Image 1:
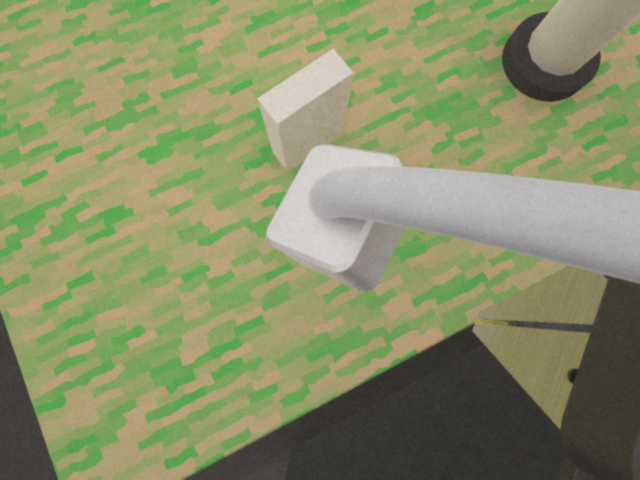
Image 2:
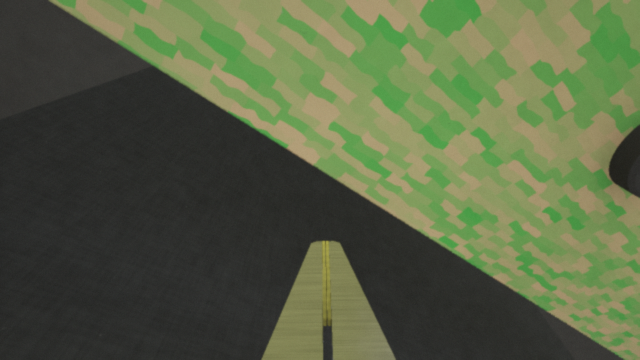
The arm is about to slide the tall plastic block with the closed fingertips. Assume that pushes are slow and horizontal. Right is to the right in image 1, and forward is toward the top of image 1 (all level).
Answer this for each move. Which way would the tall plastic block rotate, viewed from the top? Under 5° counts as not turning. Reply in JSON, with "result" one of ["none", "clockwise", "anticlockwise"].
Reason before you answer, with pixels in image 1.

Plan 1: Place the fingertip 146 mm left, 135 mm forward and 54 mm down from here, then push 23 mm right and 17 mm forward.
Center of mass: (307, 118)
Path: (252, 145) to (281, 125)
The line of the push goes through the center of mass.
That leaves almost no lever to turn it.
Answer: {"result": "none"}
